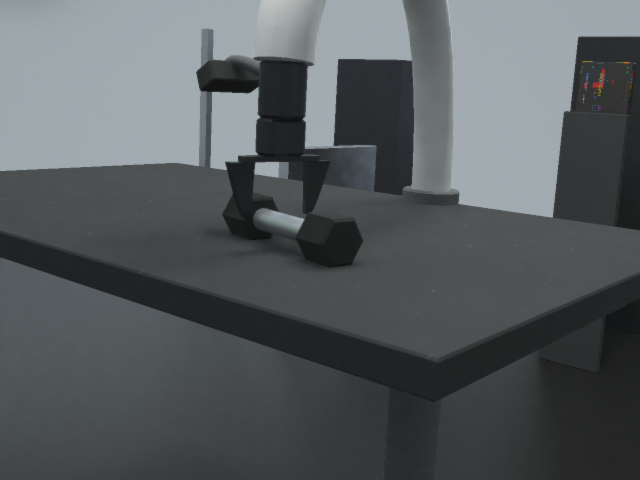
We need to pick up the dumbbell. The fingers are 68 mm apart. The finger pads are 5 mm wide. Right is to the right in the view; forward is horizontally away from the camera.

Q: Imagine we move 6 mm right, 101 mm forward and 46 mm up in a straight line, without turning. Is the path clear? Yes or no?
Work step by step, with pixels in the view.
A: Path of the gripper's tip: (277, 215) to (288, 163)
Height above the table: 36 mm to 81 mm
Nothing is in the way.
Answer: Yes
